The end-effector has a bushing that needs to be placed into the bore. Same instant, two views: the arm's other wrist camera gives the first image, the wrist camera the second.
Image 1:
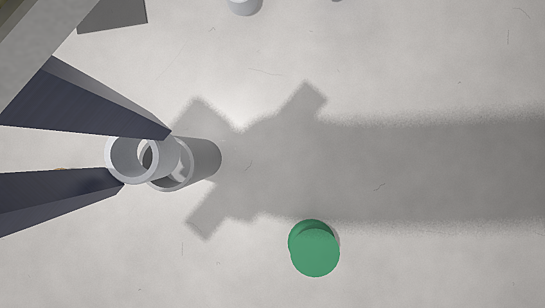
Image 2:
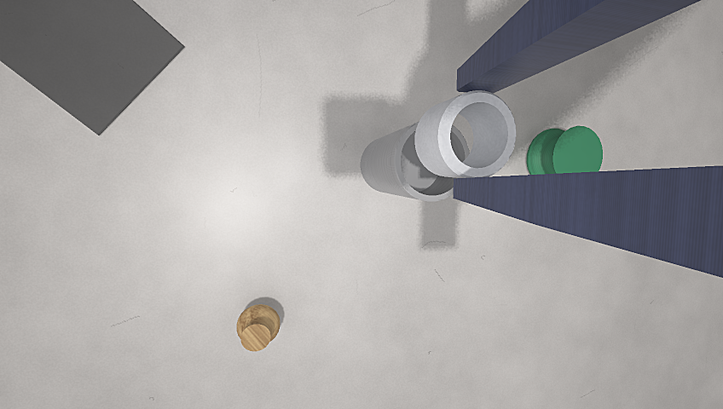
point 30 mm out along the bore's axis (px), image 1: (127, 169)
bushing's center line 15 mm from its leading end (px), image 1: (133, 155)
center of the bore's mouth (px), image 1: (166, 163)
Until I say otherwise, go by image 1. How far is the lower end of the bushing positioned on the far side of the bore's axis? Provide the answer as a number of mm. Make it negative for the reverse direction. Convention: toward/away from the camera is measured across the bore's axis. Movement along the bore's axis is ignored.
-3
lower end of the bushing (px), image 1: (155, 153)
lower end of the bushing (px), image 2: (449, 139)
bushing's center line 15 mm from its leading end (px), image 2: (477, 135)
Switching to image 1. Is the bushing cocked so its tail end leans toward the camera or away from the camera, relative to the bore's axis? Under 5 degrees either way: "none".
none
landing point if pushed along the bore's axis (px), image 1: (170, 152)
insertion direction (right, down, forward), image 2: [-0.22, -0.10, 0.97]
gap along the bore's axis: 15 mm
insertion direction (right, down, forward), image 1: [0.03, -0.03, 1.00]
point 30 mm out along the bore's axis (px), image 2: (484, 155)
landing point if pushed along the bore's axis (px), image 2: (428, 144)
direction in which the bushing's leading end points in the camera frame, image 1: [0.05, -0.06, 1.00]
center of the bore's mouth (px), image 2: (433, 160)
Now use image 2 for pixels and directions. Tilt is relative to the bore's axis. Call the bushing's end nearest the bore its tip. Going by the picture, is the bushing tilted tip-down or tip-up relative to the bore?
tip-up
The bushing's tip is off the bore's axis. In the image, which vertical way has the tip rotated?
Up
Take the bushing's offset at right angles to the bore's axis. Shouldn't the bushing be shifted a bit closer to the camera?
No
